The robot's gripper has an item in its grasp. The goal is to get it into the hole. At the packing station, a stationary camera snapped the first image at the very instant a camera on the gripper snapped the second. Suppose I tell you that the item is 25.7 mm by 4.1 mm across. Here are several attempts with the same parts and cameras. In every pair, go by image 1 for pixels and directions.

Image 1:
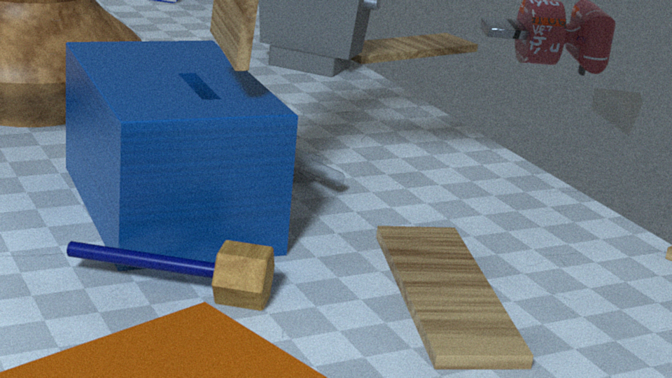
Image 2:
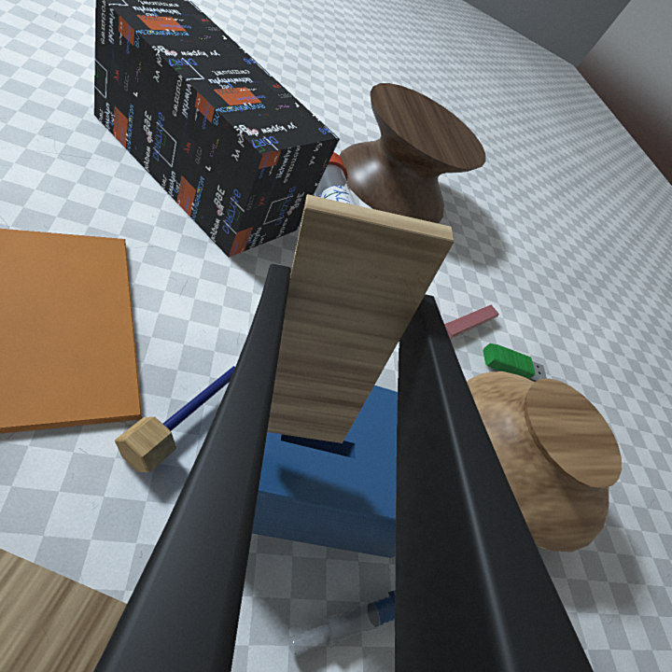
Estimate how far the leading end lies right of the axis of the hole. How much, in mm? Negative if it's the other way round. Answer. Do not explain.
8.3
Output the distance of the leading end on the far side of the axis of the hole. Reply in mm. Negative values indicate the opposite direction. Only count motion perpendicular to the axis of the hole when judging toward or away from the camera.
-9.2
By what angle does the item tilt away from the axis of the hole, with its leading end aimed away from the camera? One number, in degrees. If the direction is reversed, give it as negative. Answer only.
11
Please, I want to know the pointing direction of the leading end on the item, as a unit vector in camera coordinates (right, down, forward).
[-0.16, 0.84, 0.52]
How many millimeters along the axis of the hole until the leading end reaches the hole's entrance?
14.0 mm

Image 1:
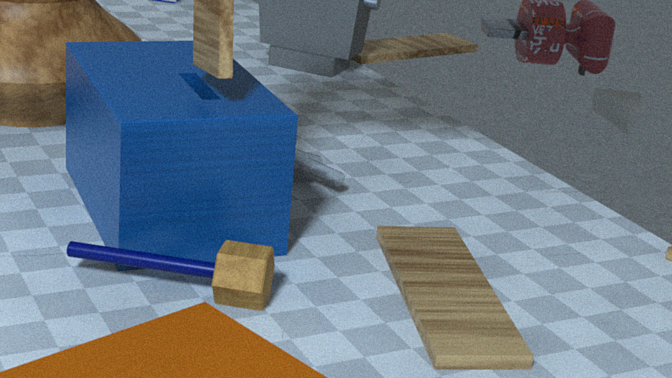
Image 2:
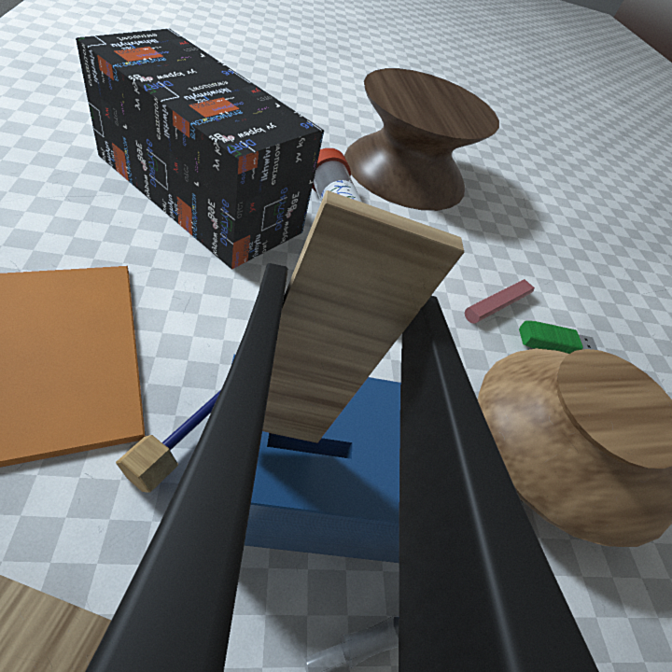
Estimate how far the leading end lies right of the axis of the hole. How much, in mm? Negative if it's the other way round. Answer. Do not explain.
3.7
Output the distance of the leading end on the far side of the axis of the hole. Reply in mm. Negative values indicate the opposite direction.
-11.0
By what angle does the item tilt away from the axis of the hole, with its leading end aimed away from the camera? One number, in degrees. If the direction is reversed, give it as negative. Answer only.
-7
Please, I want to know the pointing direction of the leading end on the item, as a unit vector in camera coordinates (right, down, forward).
[-0.04, 0.97, 0.26]
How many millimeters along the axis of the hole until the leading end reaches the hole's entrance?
7.8 mm

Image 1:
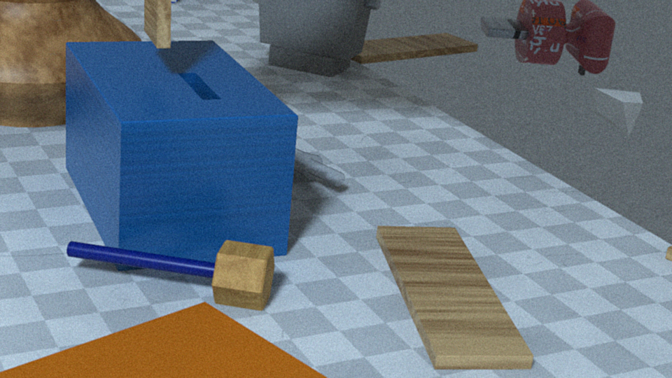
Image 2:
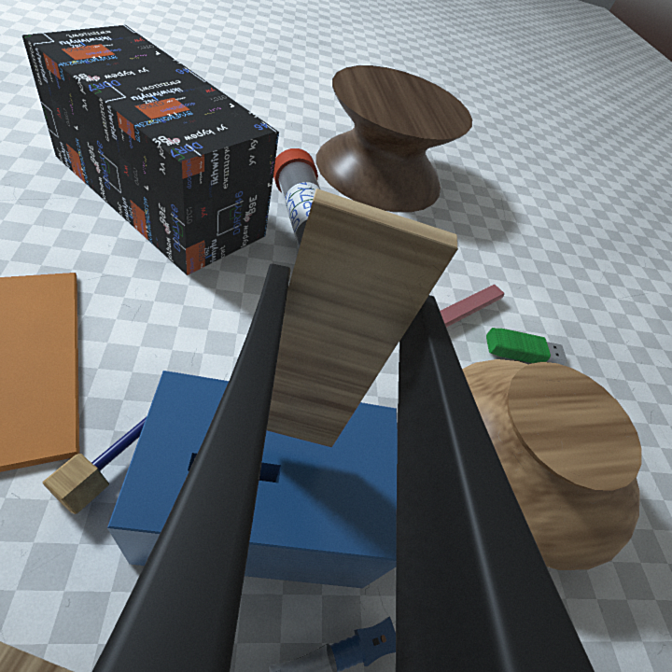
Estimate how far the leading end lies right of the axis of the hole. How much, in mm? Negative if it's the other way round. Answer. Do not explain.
-13.3
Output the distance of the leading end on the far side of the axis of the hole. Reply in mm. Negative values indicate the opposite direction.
11.7
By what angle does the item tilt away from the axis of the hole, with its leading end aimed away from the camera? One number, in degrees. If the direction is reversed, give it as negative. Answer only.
-3
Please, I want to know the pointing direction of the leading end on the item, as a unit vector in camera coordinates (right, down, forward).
[-0.06, 0.94, 0.33]
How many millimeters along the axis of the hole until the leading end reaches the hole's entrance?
10.5 mm

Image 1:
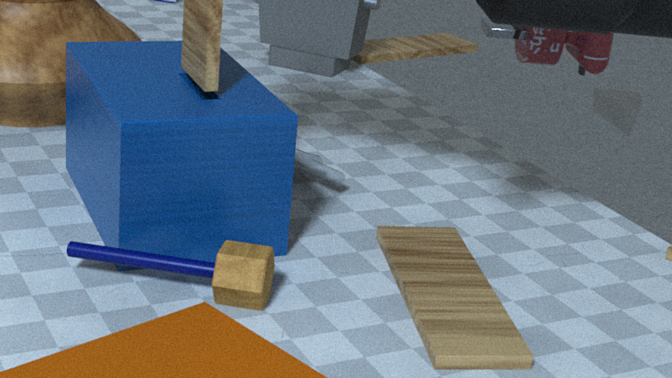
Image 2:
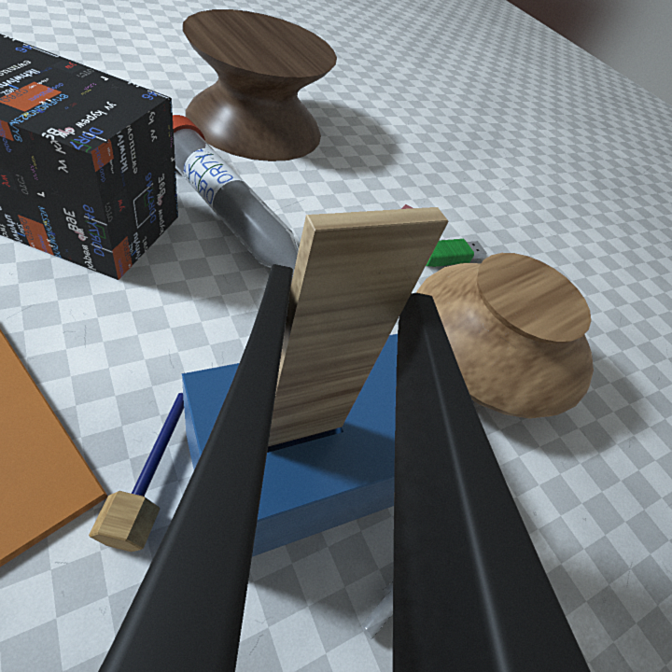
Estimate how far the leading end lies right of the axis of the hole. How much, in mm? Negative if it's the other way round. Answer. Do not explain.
-0.1
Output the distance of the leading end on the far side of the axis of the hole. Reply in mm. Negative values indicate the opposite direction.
0.0
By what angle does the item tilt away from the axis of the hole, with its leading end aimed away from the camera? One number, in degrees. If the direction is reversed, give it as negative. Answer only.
0
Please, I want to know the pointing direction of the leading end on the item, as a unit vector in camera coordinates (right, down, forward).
[-0.09, 0.93, 0.37]
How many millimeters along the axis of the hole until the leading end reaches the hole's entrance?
2.1 mm

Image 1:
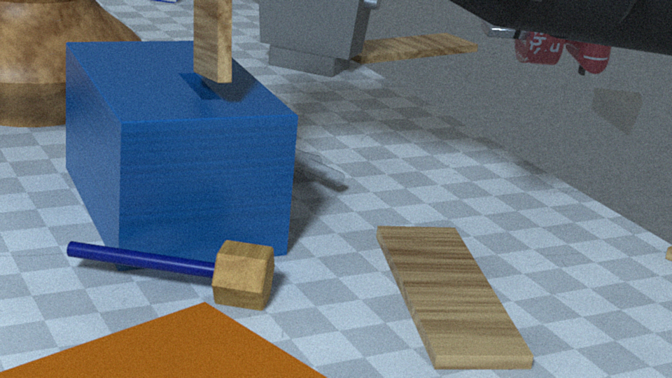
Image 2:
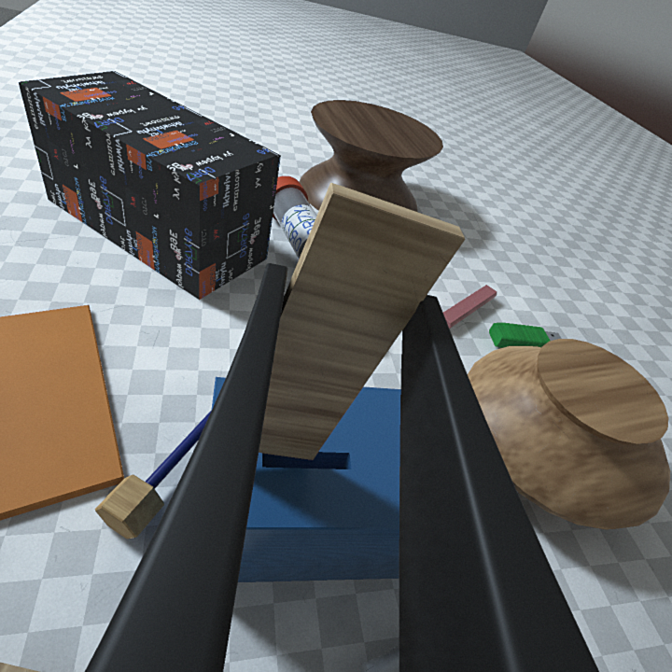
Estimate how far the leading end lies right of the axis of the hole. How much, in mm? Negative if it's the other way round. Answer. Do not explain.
3.7
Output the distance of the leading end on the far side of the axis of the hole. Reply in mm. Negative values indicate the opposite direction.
-11.3
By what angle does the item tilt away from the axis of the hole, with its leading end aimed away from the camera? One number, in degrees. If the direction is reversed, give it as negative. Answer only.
-9
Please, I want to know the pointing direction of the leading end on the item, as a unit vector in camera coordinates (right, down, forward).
[-0.03, 0.97, 0.22]
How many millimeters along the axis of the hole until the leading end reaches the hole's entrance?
6.2 mm

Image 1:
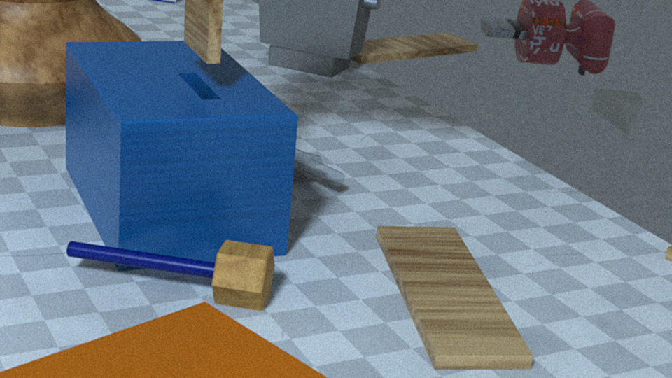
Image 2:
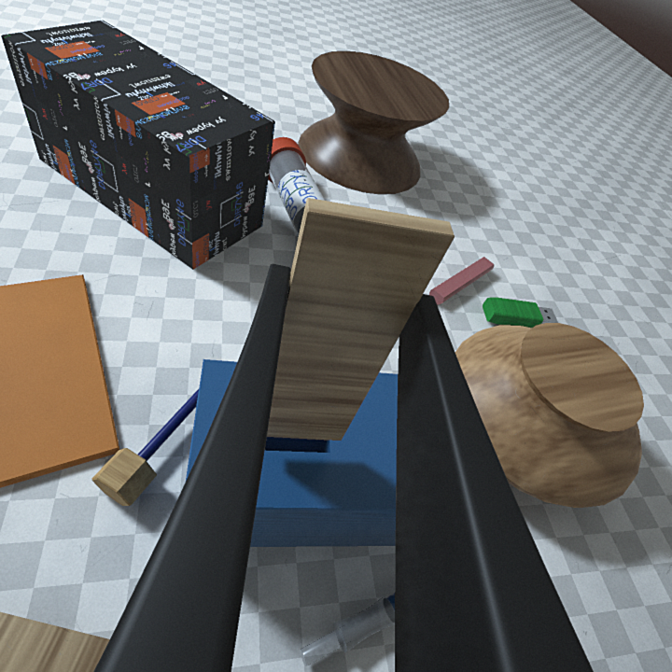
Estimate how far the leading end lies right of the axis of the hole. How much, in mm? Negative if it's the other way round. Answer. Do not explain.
0.3
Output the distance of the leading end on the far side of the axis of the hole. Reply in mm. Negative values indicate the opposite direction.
2.2
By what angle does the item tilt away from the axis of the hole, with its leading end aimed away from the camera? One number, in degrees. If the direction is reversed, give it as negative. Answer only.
0
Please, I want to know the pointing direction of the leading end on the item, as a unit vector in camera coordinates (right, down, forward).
[-0.08, 0.93, 0.36]
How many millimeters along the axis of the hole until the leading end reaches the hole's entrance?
9.7 mm
